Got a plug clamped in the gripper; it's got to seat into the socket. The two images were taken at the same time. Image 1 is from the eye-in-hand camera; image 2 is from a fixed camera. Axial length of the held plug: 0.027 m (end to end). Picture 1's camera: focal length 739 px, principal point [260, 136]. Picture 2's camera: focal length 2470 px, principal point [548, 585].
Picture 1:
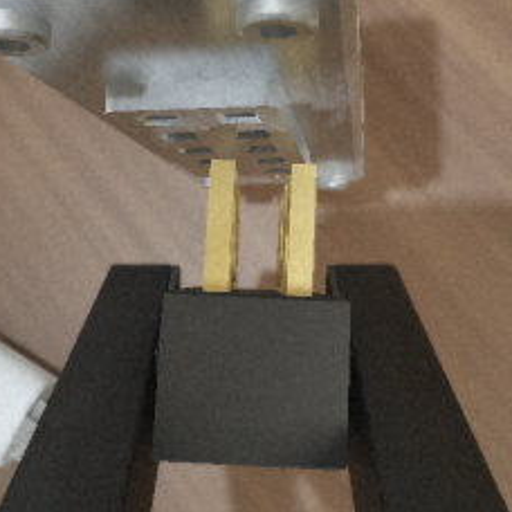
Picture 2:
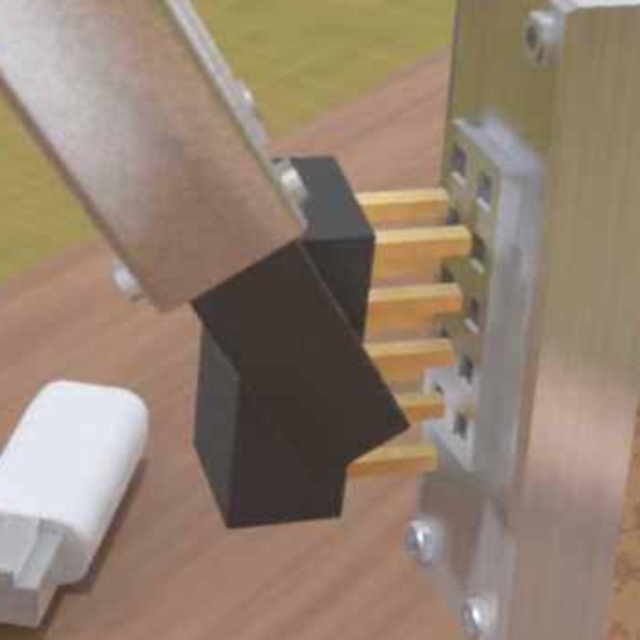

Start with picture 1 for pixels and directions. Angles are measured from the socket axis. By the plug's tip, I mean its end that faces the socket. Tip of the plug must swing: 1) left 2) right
1
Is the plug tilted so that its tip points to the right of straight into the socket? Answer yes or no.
yes
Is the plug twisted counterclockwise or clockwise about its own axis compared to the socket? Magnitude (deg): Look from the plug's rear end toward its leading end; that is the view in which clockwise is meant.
Clockwise, 9 degrees
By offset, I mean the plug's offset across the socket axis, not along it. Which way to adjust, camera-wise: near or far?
Near.
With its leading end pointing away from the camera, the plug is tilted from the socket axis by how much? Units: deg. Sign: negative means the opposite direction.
-1
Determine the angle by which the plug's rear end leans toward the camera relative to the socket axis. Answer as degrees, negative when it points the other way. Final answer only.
-1
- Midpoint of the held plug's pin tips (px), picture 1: [261, 184]
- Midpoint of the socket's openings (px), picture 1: [228, 150]
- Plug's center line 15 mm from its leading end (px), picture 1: [255, 310]
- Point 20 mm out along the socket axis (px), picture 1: [226, 321]
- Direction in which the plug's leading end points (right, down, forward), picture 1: [0.05, -0.98, 0.19]
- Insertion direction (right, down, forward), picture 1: [0.00, -0.98, 0.21]
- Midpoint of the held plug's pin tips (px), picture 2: [439, 332]
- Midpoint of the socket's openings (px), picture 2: [459, 298]
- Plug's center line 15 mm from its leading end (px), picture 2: [320, 342]
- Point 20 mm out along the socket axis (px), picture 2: [304, 312]
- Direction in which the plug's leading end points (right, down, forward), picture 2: [0.93, -0.11, 0.35]
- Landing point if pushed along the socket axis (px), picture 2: [468, 329]
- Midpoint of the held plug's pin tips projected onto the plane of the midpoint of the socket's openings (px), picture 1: [261, 152]
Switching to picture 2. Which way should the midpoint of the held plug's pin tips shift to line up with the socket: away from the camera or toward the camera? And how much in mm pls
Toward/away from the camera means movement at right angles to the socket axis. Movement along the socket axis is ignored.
Away, 2 mm
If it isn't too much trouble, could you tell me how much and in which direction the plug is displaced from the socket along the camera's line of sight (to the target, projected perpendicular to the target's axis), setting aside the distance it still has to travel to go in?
2 mm toward the camera
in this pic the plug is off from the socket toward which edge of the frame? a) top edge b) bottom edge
b
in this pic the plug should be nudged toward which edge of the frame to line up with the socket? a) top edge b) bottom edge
a
